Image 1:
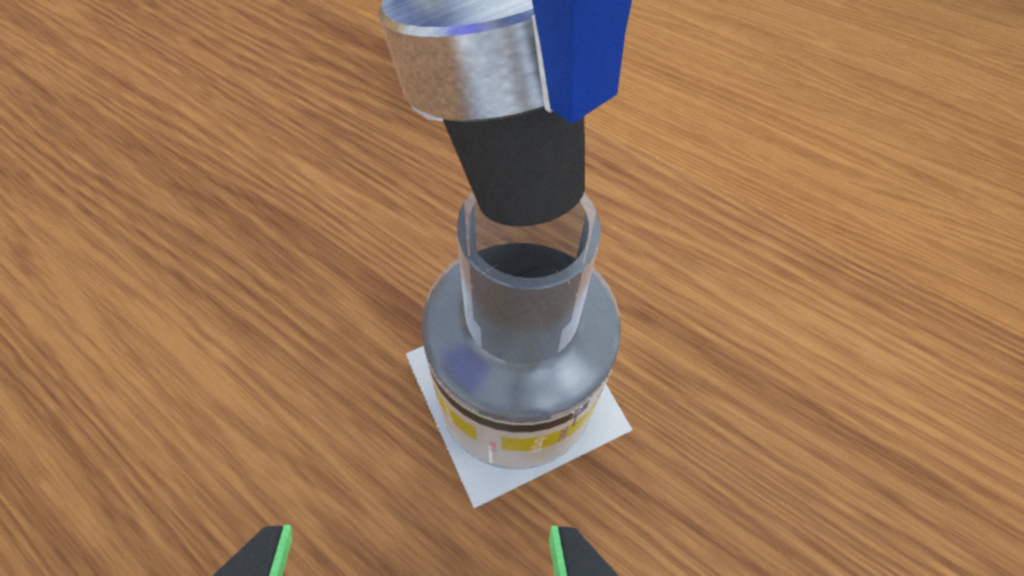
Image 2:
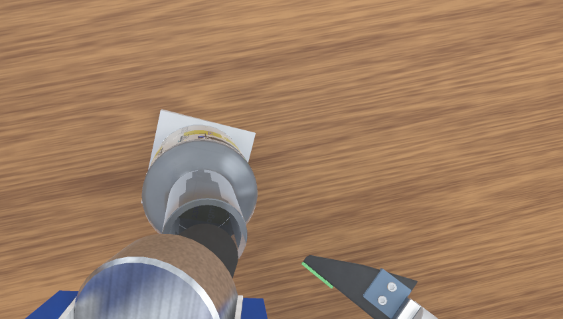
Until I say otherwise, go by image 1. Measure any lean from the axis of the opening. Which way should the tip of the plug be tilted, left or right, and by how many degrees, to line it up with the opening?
Left, 13 degrees
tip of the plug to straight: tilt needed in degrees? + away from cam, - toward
+18°
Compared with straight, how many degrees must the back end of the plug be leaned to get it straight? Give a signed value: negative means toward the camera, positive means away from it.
-18°
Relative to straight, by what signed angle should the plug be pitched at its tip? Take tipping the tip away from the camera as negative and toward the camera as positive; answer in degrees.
-18°
